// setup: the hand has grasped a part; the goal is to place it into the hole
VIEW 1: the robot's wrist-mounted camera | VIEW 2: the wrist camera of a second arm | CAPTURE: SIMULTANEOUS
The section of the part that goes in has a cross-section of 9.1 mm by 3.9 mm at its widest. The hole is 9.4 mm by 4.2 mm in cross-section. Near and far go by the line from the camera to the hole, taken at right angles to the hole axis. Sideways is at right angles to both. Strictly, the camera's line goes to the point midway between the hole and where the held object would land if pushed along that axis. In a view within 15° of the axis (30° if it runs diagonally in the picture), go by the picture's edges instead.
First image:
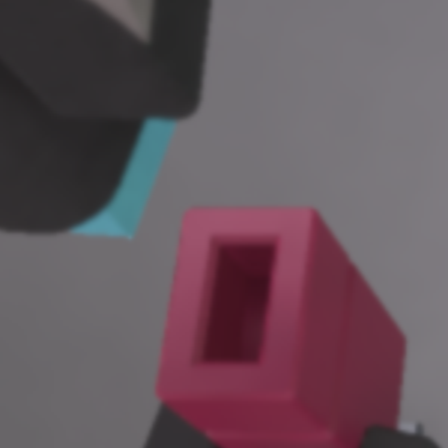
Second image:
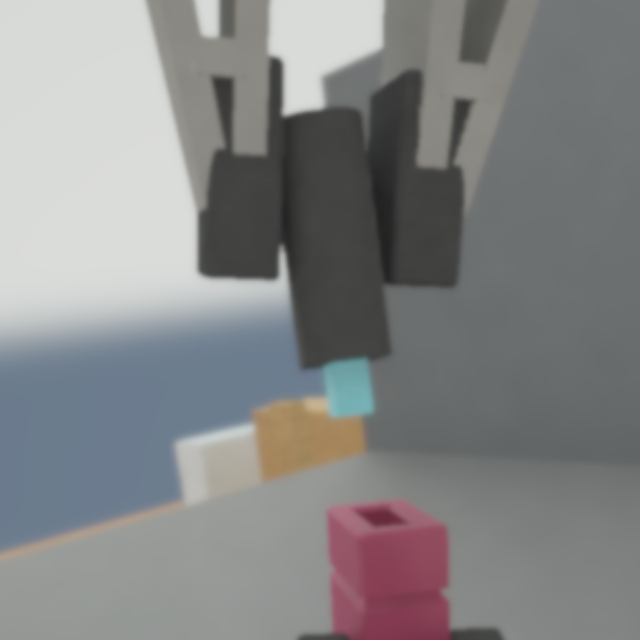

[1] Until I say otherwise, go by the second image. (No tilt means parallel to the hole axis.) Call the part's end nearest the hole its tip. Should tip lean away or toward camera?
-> away
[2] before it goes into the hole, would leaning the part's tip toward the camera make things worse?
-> yes
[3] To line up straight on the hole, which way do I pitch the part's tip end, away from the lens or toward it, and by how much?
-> Away from the lens, 4°
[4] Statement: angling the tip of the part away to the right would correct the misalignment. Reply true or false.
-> false
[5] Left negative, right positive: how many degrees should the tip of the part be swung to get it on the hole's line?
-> -5°
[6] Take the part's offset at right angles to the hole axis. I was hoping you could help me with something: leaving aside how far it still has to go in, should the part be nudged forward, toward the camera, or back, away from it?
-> forward
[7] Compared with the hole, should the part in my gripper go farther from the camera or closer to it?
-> It should go closer to the camera.
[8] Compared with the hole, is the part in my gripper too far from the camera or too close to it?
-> It's too far from the camera.
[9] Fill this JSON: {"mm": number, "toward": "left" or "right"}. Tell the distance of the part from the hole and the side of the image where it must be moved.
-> {"mm": 3.2, "toward": "right"}
